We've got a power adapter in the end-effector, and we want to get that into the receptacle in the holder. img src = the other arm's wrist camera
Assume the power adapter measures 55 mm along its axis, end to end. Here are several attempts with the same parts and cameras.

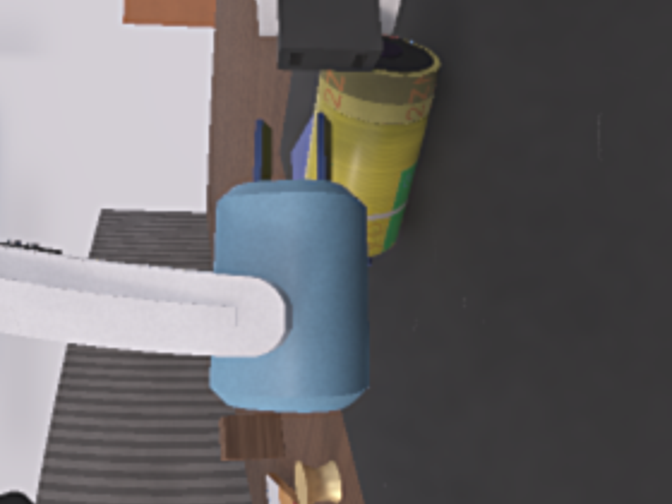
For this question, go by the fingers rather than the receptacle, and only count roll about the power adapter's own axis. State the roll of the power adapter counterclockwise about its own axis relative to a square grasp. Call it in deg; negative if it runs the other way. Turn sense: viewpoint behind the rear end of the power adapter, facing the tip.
0

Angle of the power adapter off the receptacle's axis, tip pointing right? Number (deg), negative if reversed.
0

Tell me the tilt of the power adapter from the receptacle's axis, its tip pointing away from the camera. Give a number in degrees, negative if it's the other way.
4
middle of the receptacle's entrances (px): (327, 60)

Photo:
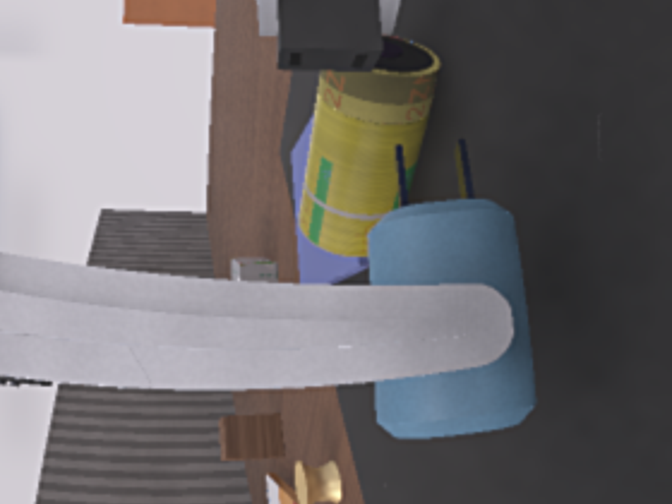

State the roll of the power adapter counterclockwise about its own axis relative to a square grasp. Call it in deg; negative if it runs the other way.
11

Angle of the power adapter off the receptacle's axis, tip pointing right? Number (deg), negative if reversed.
-3

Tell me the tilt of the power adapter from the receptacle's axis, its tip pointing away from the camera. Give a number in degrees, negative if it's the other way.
11
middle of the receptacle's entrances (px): (327, 60)

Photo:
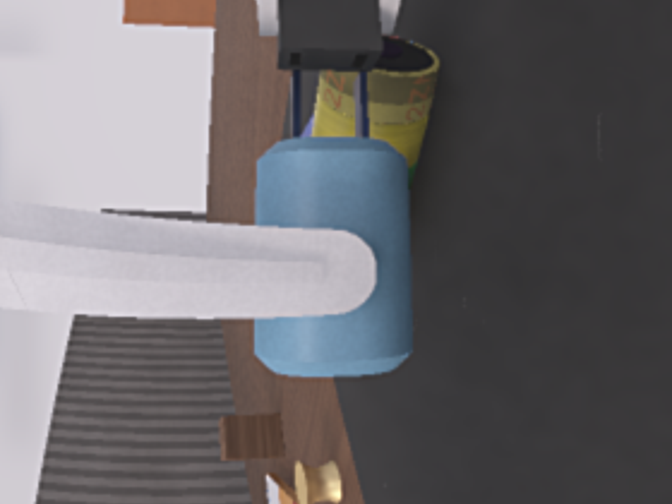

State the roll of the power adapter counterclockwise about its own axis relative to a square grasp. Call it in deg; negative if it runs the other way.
0

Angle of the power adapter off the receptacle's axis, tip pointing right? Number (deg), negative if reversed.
0

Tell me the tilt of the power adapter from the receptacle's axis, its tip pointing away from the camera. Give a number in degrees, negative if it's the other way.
0
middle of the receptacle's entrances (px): (327, 60)

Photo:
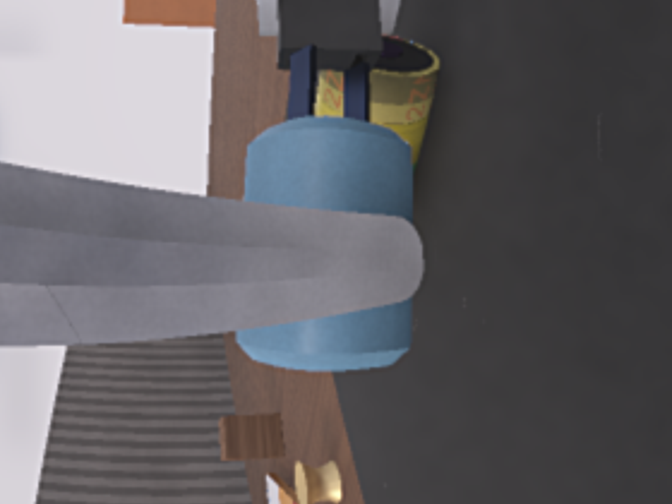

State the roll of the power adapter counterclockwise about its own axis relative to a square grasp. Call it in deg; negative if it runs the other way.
5

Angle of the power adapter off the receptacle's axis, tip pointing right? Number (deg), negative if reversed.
2

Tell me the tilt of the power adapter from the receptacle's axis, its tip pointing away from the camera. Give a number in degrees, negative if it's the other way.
1
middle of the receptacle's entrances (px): (327, 60)

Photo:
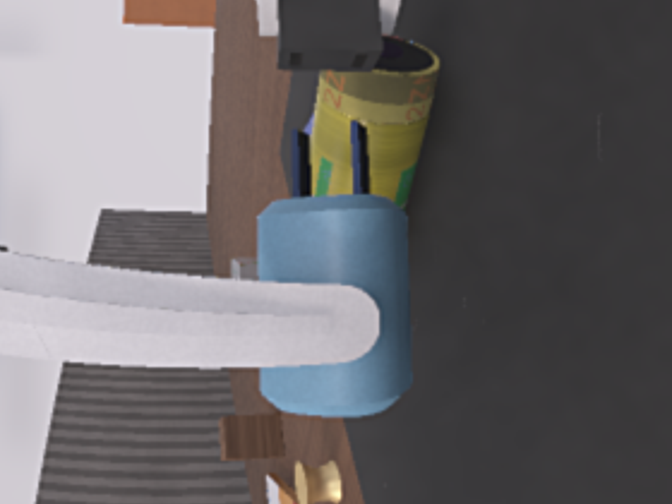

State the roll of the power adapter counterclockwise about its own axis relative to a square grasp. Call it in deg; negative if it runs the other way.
30

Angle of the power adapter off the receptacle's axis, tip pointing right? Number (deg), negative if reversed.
-1

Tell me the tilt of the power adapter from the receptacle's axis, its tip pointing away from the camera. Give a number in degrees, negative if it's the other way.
-2
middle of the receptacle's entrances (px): (327, 60)

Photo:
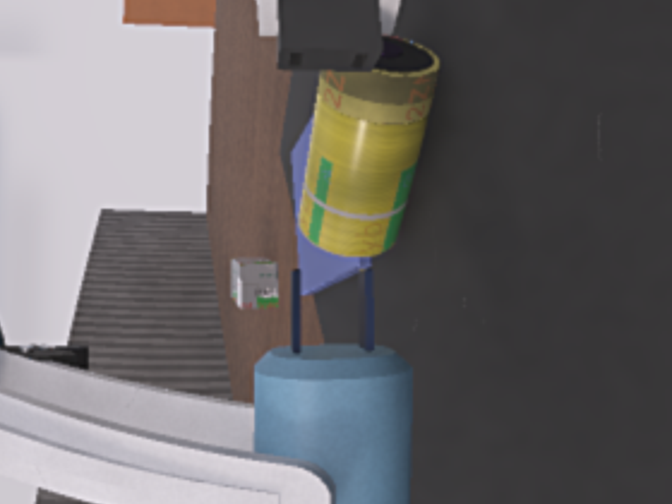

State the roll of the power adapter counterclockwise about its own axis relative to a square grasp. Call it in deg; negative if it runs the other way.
-21

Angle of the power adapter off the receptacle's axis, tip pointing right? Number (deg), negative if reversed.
0

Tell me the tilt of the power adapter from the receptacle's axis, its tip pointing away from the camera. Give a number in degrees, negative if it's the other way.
0
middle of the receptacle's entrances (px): (327, 60)

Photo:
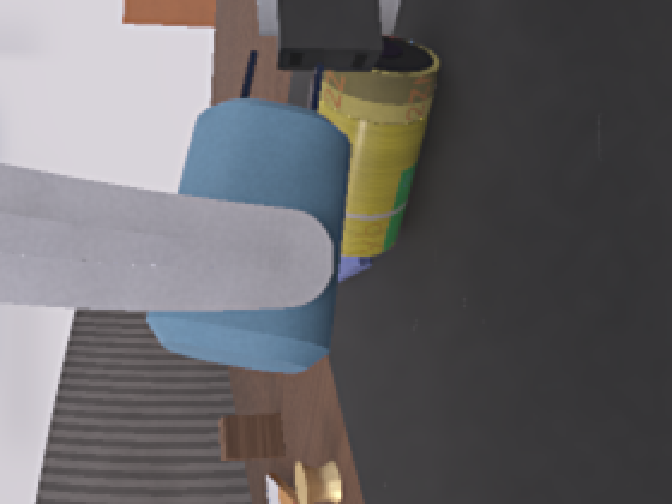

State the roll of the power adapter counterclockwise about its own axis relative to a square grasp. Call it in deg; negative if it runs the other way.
18

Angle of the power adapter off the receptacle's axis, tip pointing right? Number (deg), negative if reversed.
7

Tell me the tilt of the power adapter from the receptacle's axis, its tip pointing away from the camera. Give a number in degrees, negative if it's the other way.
15
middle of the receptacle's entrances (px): (327, 60)

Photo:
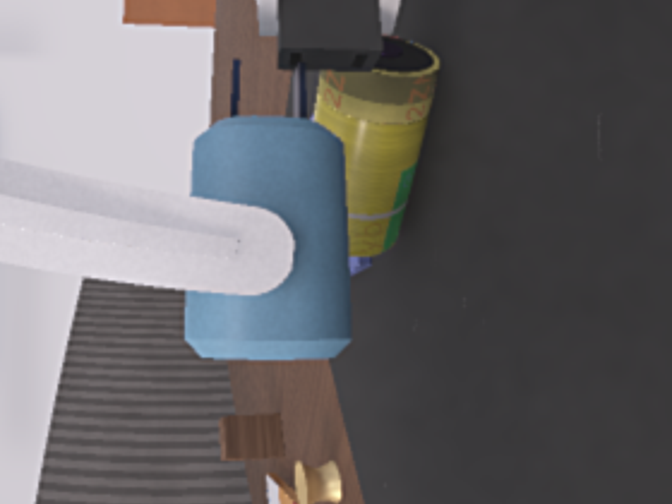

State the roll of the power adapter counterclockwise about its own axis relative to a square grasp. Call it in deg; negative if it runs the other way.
-8

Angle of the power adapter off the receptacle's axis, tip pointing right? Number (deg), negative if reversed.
-1

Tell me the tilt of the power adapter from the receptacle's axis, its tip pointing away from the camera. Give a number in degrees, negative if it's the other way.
7
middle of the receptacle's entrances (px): (327, 60)
